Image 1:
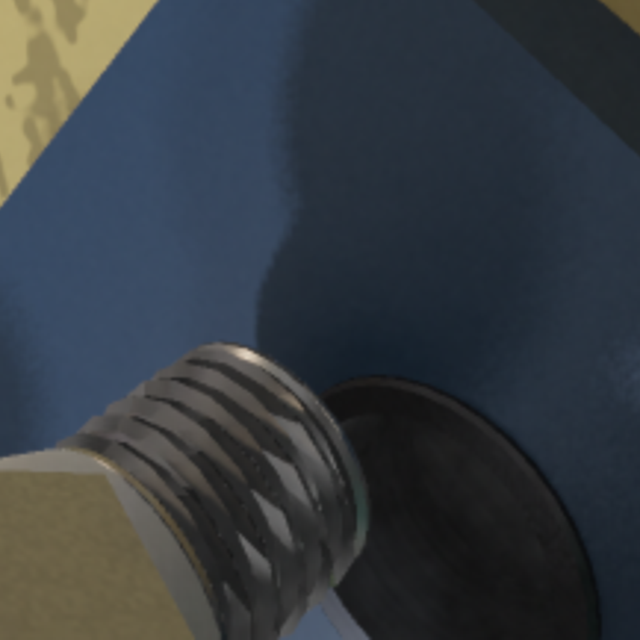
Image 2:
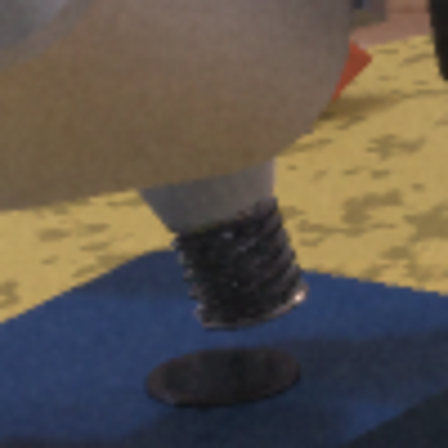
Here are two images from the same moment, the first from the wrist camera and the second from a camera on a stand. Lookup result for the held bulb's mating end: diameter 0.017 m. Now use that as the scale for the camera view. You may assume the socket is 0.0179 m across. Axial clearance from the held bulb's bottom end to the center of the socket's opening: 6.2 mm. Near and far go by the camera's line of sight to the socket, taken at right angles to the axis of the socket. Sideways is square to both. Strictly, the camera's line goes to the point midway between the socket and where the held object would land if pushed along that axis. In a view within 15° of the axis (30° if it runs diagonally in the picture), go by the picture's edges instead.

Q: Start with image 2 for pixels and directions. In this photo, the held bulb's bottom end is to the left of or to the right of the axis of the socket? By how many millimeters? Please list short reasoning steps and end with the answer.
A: Leading end at (255, 309), socket at (222, 373)
Gap along the axis ≈ 6.2 mm
Pushed straight in, it lands at (260, 349)
Its miss has a component of 40.9 px to the right
Scale that way ≈ 6.97 px/mm
Offset = 40.9 / 6.97 = 5.9 mm
Final answer: 5.9 mm right
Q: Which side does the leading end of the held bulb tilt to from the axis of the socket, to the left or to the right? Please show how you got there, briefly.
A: Leading end at (255, 309)
20 mm back along its center line: (211, 184)
If it were straight, that would be at (238, 180)
The difference has a component of 27.9 px to the left
At about 7.0 px/mm, that's 27.9 / 7.0 = 4.0 mm
Its tail end leans asin(4.0 / 20) = 12° that way, so its leading end points to the right
Final answer: Right
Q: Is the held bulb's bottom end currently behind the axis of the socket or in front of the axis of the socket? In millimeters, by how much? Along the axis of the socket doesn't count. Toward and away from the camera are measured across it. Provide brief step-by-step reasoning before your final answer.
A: Image 2: leading end at (255, 309), socket at (222, 373)
Image 1: leading end at (269, 450), socket at (419, 549)
Let g be the gap along the axis, d the offset away from image 2's camera, and s the offset to the right in image 2
s ≈ 5.9 mm
In image 2 it looks 8.6 mm out along the axis: 0.94 g + 0.35 d = 8.6
In image 1 it looks -9.9 mm across the axis (down is positive): -0.76 d - 0.65 s = -9.9
Solving: g = 6.2 mm, d = 8.0 mm
Final answer: 8.0 mm behind
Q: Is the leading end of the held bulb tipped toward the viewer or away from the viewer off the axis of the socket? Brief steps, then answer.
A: If it were straight, the held bulb would be seen about 70° from end-on
It's seen about 73° from end-on
Its tail end leans 73 - 70 = 3° away from the viewer, so its leading end points toward the viewer
Final answer: Toward
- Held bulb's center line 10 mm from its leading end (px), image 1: (182, 524)
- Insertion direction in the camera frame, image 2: [0.16, 0.95, 0.25]
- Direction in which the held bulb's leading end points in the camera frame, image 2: [0.35, 0.92, 0.18]
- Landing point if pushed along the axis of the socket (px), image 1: (314, 424)
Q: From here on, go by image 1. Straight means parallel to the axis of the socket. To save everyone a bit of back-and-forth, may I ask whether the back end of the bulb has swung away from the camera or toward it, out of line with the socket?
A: Away
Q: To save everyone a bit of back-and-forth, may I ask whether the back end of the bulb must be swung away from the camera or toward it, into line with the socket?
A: Toward
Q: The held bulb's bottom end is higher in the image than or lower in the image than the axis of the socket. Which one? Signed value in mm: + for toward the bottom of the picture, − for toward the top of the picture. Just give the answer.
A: -9.8
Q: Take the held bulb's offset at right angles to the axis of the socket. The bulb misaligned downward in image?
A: No
